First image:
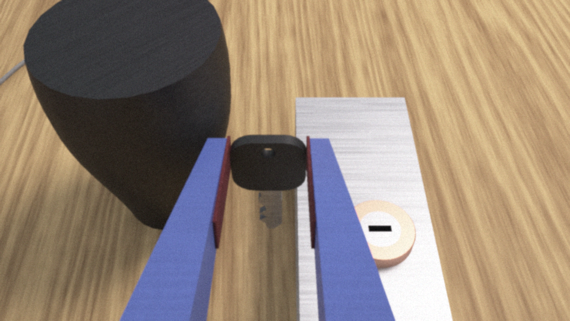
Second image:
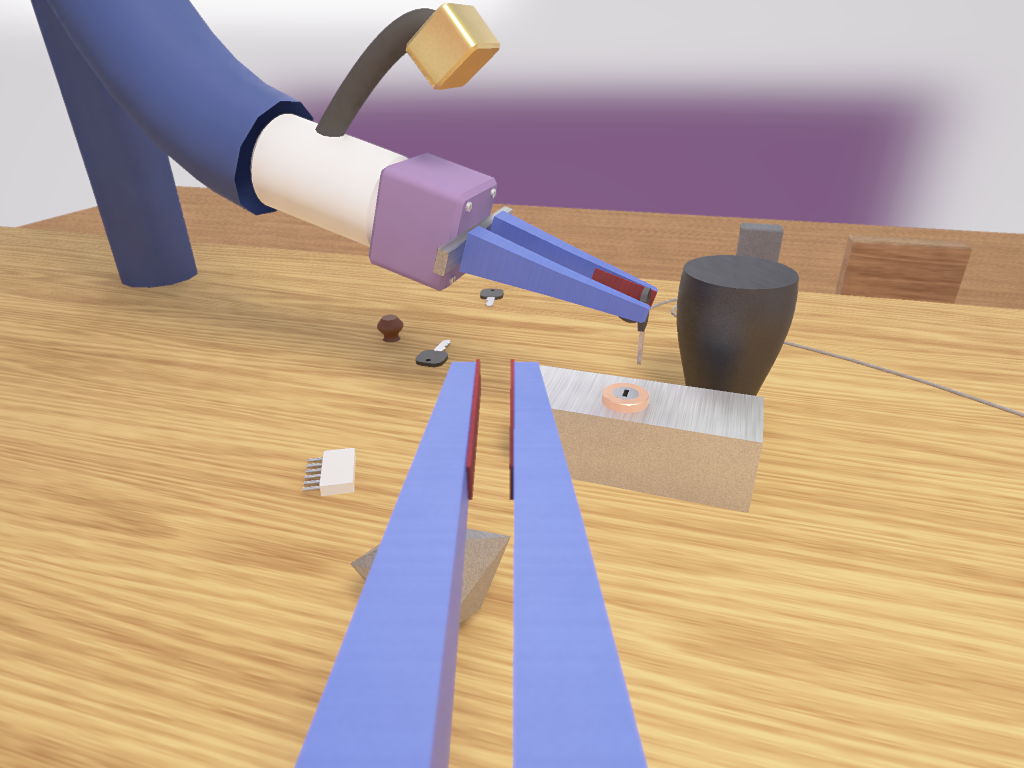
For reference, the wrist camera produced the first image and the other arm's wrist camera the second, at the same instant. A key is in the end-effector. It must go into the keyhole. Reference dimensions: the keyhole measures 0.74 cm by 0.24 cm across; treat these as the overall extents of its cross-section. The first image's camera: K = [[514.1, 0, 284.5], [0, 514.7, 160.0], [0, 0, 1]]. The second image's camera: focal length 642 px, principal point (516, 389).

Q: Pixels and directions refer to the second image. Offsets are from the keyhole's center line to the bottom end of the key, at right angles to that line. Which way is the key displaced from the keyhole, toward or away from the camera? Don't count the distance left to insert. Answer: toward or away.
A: away
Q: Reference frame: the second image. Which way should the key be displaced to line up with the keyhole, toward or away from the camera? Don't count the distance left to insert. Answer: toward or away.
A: toward
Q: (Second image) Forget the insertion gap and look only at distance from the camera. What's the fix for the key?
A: Move it toward the camera.
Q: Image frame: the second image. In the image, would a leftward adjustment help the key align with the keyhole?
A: Yes
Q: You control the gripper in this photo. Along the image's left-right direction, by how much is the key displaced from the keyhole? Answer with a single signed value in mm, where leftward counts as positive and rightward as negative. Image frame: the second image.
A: -5.5 mm
